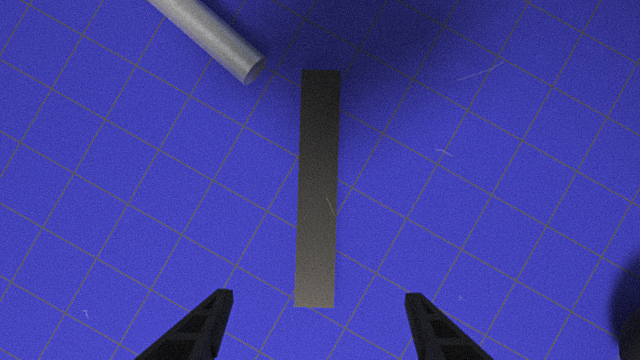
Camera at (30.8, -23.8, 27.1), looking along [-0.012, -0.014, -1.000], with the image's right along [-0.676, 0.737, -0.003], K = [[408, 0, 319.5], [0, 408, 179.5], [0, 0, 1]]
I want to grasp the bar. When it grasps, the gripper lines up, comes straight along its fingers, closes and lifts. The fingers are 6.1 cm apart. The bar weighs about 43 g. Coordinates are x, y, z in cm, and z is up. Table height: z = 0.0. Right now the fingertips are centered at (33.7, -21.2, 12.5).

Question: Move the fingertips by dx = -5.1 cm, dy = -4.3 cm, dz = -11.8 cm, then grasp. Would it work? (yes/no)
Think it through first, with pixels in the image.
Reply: Open fingertips: (276, 144) and (371, 146)
Their height above the table: 0.7 cm
Way in: clear.
The fingers overlap it by 0.8 cm from their tips.
Width at the pads: 2.4 cm
Once gripped, the pads press on it head-on.
Weight: about 43 g
Center of mass: (317, 187)
The pads can hold that.
Answer: yes

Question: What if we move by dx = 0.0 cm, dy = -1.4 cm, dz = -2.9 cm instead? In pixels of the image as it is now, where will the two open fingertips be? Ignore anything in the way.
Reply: (223, 254) and (366, 257)

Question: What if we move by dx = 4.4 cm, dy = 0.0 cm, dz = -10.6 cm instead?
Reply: (221, 302) and (321, 304)

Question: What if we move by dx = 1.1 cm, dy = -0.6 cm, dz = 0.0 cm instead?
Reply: (198, 306) and (369, 310)

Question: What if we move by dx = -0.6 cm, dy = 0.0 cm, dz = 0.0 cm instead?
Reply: (244, 282) and (415, 286)

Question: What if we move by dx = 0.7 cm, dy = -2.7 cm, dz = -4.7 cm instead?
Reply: (203, 241) and (332, 243)
